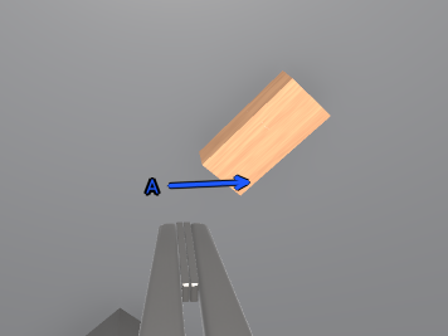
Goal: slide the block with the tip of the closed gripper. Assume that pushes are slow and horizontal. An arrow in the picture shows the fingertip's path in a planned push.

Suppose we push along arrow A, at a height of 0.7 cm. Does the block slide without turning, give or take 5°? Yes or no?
No
